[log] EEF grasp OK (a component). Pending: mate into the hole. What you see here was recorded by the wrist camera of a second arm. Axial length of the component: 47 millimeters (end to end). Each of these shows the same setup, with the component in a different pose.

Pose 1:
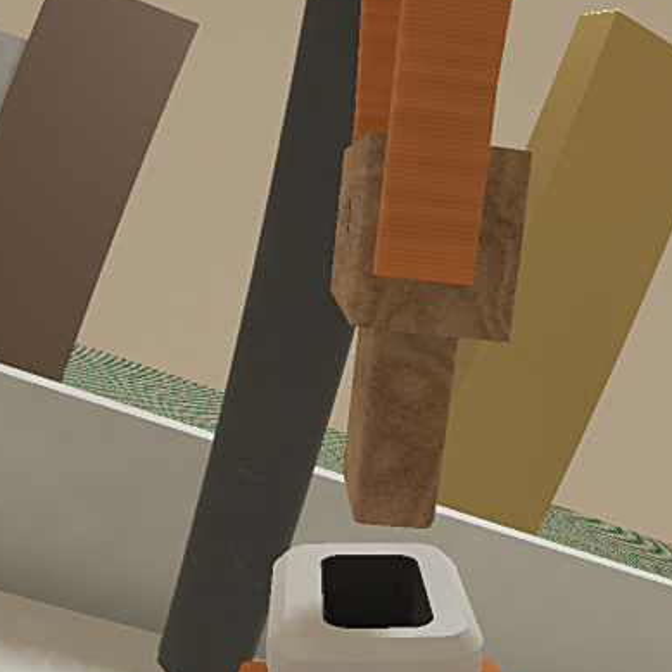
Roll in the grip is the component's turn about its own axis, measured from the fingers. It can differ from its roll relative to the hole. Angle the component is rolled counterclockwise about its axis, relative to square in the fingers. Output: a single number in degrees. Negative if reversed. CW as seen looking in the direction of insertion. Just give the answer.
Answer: 0

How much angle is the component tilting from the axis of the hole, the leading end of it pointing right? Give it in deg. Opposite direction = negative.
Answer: -6

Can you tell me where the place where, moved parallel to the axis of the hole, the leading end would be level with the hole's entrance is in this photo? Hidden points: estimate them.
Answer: [382, 584]

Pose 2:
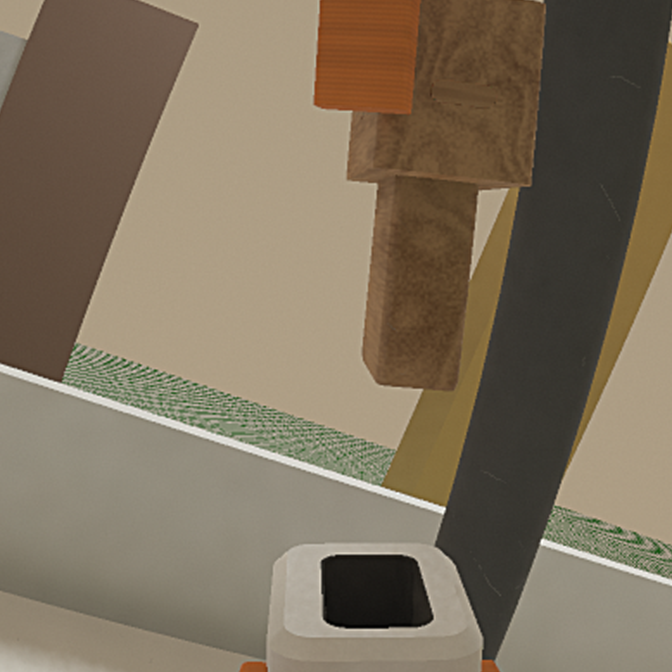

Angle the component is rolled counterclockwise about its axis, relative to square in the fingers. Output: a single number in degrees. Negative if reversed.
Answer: 20

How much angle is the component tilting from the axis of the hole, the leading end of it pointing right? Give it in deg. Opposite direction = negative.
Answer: -5

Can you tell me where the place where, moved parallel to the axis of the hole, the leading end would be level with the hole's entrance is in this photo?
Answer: [400, 576]

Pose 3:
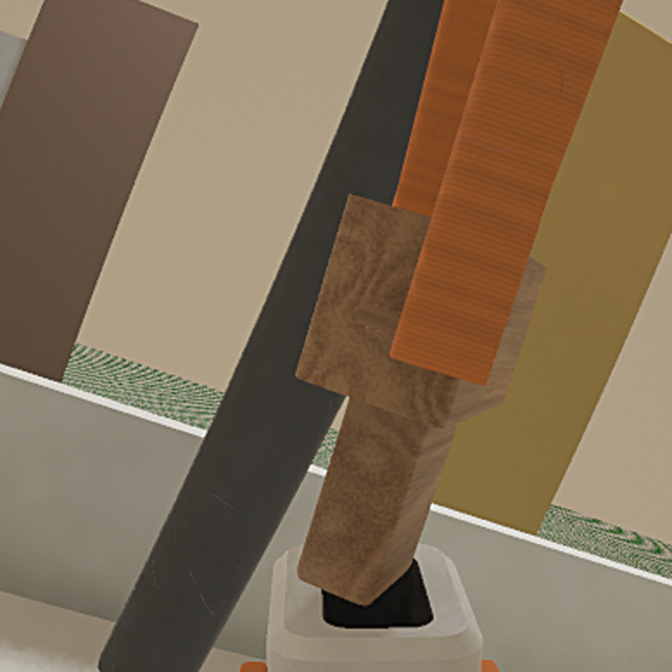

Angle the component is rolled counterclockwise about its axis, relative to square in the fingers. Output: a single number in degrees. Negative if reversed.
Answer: -22

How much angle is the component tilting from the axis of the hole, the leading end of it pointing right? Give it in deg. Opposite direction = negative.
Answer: -16

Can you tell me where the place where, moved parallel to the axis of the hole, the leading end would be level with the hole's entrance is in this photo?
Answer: [354, 594]

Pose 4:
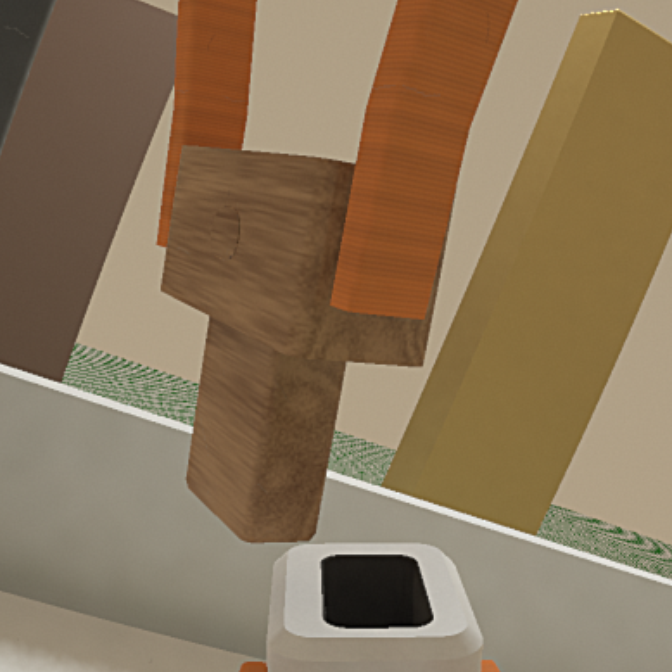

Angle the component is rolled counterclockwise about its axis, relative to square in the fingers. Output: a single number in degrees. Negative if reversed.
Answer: -3

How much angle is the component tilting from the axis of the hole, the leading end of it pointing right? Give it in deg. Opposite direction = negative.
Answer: -10

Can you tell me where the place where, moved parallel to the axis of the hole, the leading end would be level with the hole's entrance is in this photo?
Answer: [248, 587]

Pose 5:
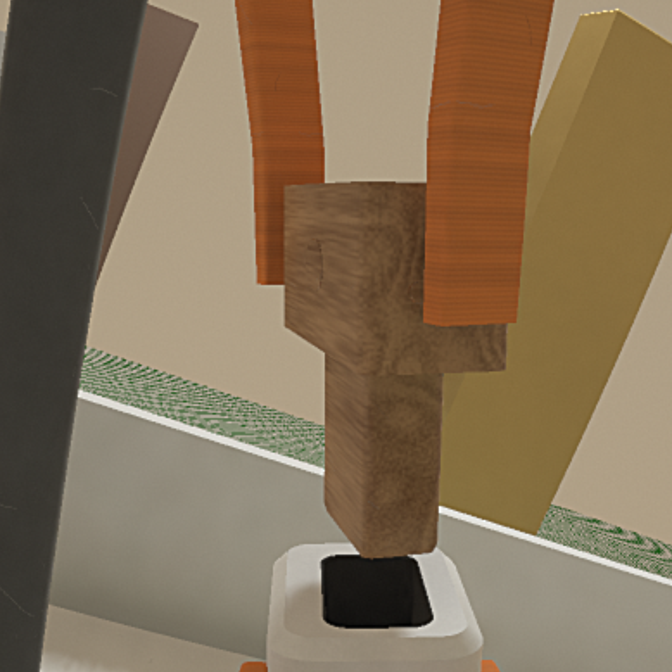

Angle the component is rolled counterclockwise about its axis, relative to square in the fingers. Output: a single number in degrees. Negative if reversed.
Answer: -11

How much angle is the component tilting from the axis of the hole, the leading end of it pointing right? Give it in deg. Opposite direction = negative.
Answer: 0

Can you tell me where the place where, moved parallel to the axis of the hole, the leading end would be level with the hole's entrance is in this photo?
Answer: [376, 579]

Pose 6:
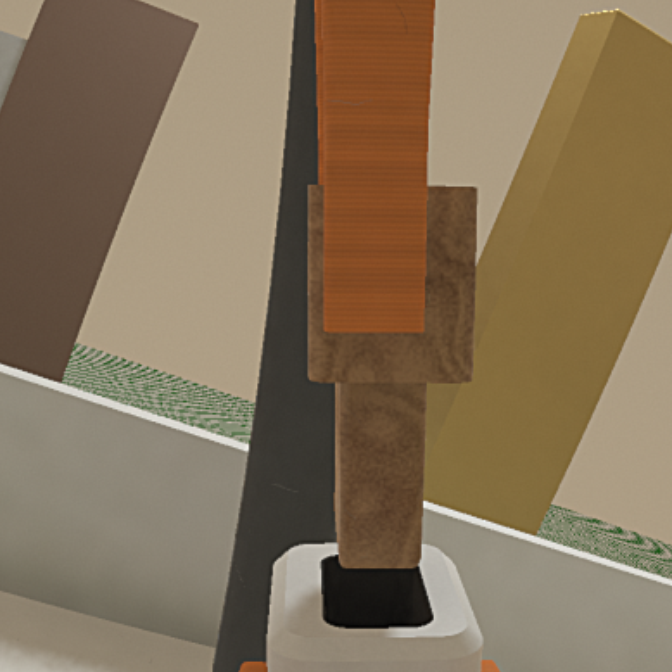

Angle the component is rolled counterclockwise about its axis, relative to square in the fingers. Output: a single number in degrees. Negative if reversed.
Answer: 0

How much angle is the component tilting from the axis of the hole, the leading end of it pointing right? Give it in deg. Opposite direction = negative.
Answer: 0

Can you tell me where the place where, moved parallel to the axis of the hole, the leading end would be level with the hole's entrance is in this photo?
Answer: [373, 588]

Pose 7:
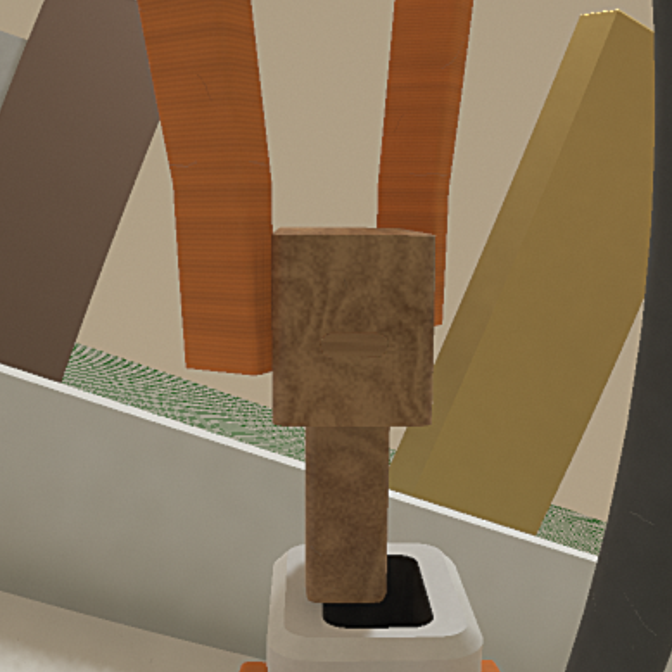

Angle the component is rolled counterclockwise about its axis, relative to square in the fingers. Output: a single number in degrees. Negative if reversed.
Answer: 31

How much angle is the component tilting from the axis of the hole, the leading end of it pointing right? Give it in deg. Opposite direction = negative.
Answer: 0

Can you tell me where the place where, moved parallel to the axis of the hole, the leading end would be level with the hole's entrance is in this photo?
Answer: [342, 583]

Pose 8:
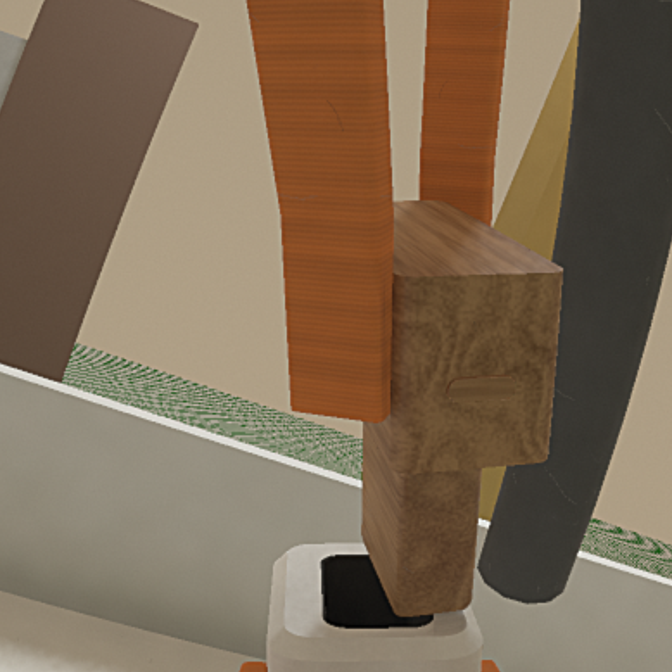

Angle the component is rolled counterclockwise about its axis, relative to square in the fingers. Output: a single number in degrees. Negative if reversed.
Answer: 31

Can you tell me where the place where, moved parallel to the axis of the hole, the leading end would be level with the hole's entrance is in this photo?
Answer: [412, 588]
